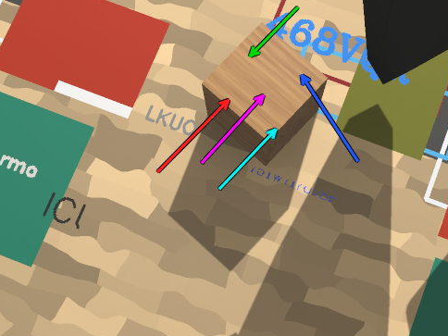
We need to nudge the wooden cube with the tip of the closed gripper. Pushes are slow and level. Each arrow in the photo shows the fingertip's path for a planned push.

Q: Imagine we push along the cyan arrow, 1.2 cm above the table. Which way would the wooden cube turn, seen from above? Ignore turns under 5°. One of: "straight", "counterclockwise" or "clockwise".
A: counterclockwise
